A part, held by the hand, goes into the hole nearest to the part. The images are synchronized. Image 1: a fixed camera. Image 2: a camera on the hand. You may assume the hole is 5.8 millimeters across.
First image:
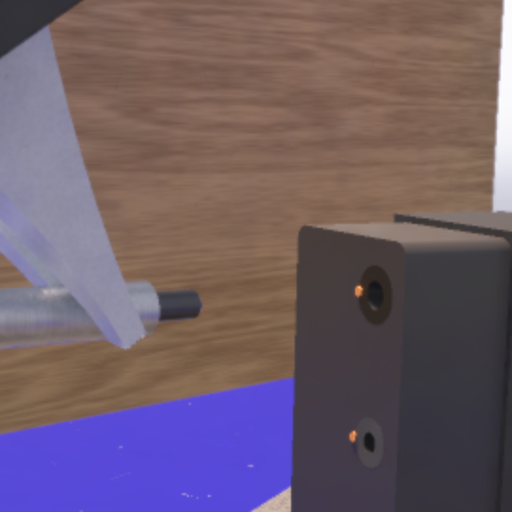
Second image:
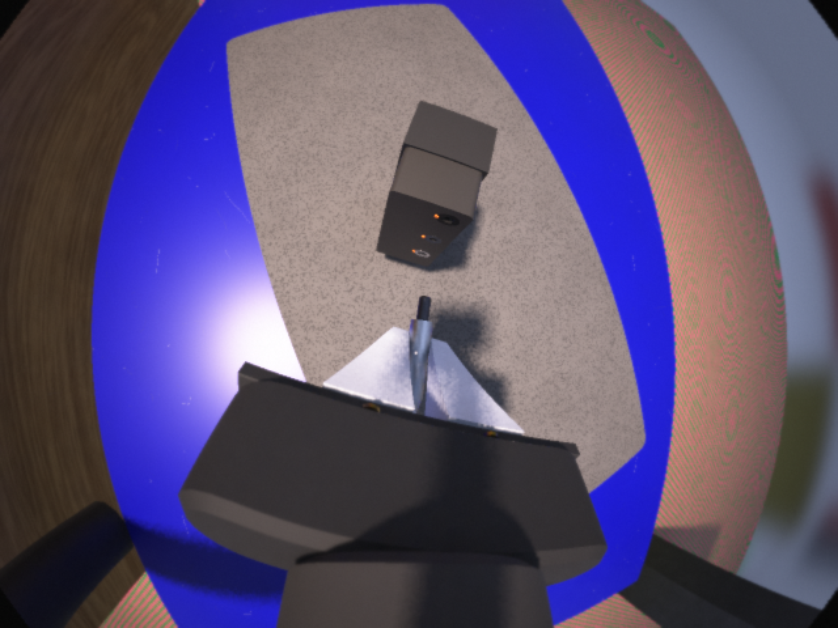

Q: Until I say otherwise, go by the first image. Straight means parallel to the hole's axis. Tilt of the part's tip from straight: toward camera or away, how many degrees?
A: Away, 7°
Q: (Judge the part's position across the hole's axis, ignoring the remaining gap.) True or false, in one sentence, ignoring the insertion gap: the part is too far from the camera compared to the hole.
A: True, it is too far from the camera.
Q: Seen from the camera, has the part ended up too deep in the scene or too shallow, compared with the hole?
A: Too deep
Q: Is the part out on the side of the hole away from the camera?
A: Yes
